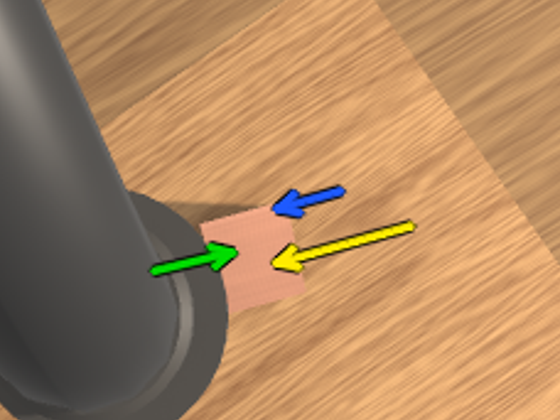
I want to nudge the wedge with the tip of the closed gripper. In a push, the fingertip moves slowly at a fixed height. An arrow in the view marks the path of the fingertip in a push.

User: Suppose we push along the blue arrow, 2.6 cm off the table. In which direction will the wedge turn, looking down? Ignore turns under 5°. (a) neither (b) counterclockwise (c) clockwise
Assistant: b
